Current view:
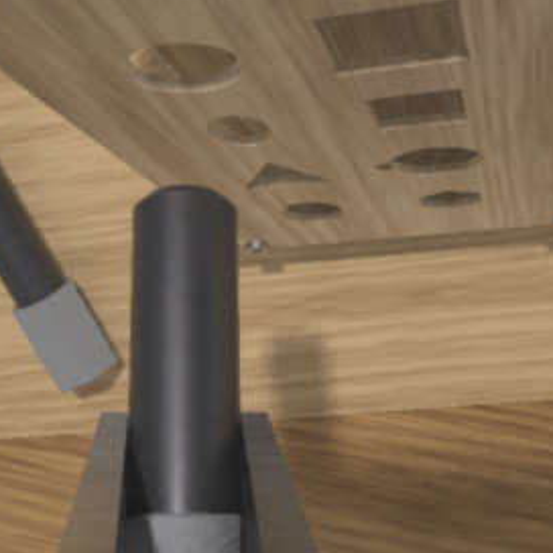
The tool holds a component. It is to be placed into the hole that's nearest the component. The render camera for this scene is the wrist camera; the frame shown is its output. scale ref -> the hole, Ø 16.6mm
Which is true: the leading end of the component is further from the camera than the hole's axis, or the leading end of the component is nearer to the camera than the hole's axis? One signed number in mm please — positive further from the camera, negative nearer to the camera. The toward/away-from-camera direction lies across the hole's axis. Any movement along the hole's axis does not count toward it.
7.3
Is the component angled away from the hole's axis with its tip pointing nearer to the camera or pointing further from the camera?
further
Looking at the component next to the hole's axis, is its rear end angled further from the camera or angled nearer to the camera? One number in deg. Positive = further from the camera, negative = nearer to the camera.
-8
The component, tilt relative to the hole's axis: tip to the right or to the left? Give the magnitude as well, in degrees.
1° right
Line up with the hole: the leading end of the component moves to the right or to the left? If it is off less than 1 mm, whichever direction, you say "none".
none
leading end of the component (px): [185, 201]
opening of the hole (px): [183, 69]
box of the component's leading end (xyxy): [145, 184, 224, 216]
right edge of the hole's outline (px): [238, 69]
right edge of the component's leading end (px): [224, 201]
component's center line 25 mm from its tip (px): [184, 358]
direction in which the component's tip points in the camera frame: [-0.01, -0.95, 0.32]
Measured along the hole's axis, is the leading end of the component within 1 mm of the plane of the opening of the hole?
no
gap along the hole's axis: 18.4 mm
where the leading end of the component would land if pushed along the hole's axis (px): [184, 88]
